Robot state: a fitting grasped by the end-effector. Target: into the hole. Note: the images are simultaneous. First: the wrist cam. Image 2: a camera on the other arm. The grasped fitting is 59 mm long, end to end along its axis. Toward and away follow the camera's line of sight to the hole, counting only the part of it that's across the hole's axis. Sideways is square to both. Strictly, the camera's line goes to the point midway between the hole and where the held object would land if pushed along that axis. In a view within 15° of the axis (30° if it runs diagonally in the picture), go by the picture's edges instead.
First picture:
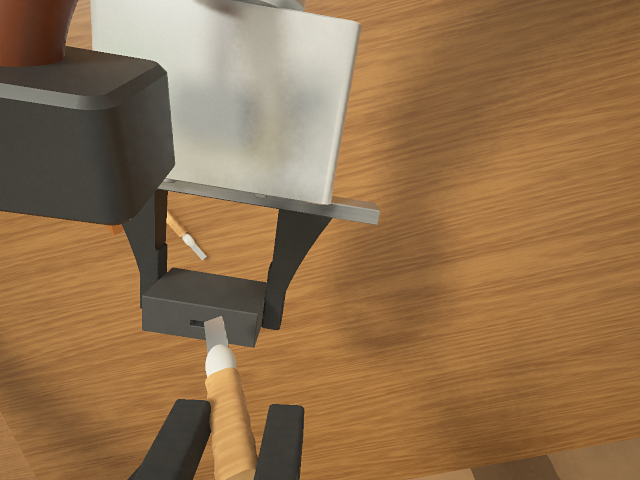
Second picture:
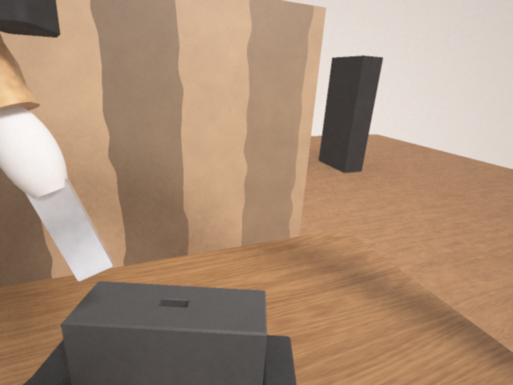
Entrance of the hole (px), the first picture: (199, 324)
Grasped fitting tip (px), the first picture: (213, 320)
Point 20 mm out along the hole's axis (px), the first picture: (179, 355)
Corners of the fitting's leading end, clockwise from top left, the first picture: (203, 322), (221, 315), (223, 319), (205, 325)
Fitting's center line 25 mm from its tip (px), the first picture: (221, 370)
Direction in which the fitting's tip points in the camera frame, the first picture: [-0.34, -0.36, 0.87]
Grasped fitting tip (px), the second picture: (96, 272)
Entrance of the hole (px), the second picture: (173, 302)
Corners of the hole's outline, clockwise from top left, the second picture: (161, 298), (189, 300), (186, 307), (157, 305)
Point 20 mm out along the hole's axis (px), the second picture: (171, 228)
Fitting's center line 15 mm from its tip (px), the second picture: (54, 198)
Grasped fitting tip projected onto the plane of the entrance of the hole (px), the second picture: (106, 344)
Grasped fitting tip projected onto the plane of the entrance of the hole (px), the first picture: (227, 297)

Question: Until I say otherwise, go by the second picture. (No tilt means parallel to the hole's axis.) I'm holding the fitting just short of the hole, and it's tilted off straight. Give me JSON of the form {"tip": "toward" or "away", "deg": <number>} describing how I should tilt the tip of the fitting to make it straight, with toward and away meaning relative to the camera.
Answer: {"tip": "away", "deg": 10}

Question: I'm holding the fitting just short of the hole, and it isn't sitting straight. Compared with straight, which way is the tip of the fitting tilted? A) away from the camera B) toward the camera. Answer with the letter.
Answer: B

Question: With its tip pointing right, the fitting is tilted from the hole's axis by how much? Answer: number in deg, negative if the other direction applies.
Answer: 20

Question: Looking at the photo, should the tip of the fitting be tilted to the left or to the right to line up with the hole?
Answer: To the left.

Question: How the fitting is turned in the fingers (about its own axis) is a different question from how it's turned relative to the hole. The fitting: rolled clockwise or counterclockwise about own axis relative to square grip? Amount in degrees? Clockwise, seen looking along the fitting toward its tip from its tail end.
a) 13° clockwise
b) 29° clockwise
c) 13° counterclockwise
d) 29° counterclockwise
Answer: c

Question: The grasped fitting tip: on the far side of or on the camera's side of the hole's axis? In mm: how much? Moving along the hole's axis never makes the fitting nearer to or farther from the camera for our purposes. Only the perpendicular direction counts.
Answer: 8 mm to the camera's side

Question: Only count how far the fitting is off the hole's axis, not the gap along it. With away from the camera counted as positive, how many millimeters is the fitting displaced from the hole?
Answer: -8 mm

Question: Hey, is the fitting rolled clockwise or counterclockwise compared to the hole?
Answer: Counterclockwise

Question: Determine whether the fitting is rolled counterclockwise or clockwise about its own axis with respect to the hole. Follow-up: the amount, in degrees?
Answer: 21° counterclockwise
